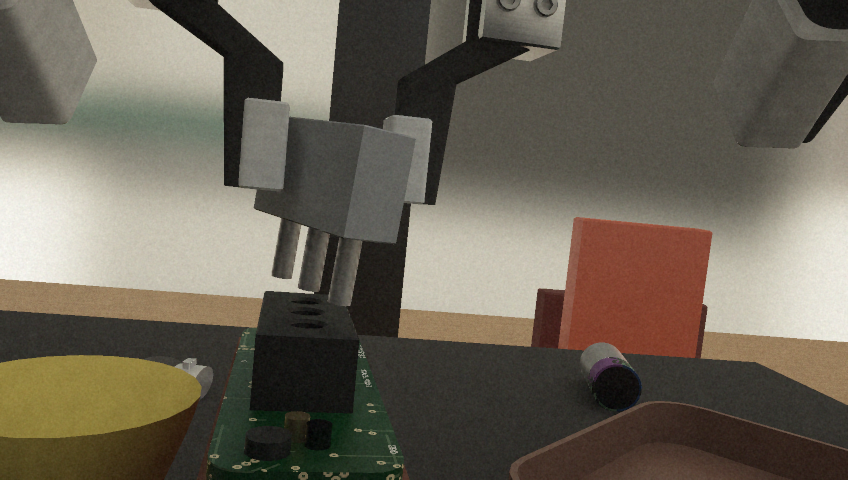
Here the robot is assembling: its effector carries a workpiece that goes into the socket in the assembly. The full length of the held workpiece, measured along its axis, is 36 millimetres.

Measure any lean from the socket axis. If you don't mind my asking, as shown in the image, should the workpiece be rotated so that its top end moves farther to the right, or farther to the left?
Its top end should move 5° farther to the left.
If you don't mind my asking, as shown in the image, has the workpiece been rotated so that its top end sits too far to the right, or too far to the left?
Its top end sits 5° too far to the right.
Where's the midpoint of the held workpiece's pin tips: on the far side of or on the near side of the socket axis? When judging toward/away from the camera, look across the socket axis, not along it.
near side
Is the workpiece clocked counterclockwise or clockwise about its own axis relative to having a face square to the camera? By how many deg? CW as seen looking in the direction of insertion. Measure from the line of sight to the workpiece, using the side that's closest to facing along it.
counterclockwise, 33°
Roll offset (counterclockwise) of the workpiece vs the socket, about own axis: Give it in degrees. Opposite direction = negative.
30
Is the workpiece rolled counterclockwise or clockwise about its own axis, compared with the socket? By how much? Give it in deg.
counterclockwise, 30°
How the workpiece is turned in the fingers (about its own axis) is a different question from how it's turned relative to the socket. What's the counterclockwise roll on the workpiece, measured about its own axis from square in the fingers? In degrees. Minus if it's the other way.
30
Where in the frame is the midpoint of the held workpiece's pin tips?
(308, 289)
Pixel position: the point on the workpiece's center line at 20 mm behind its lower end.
(324, 199)
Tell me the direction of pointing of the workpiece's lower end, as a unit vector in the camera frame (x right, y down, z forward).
[-0.19, 0.98, 0.08]
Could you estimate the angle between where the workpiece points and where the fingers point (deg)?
5°
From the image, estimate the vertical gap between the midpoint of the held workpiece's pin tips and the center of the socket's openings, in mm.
5 mm
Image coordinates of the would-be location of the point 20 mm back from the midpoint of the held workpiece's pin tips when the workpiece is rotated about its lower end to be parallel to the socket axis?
(316, 197)
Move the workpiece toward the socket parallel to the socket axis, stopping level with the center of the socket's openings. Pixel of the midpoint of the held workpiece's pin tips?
(306, 313)
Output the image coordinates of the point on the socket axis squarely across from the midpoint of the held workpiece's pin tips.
(308, 287)
